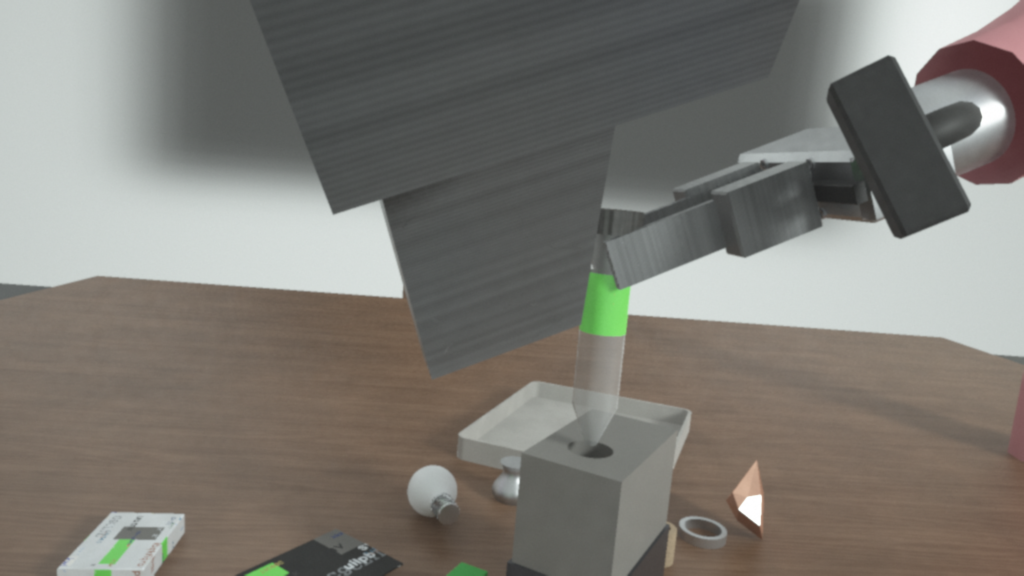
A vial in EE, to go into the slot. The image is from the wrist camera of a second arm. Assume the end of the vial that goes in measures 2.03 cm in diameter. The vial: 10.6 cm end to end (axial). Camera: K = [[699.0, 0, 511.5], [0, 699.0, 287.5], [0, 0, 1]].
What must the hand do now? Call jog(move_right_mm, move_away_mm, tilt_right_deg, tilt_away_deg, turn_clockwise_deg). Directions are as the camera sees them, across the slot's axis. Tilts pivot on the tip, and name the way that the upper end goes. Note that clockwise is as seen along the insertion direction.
jog(0.1, 0.1, 0, 0, 0)
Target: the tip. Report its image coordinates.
(590, 443)
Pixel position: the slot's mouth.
(590, 449)
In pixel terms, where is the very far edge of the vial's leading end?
(590, 441)
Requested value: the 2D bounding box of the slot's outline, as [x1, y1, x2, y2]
[567, 440, 613, 458]
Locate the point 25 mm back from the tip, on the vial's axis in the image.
(596, 390)
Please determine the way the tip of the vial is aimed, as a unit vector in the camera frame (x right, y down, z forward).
[-0.08, 0.99, 0.15]
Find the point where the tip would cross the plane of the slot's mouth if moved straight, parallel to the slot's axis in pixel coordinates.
(590, 449)
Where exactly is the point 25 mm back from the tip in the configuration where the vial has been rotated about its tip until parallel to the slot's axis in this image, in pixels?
(596, 390)
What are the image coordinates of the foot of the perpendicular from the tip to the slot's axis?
(590, 443)
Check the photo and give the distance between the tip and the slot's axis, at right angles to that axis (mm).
0
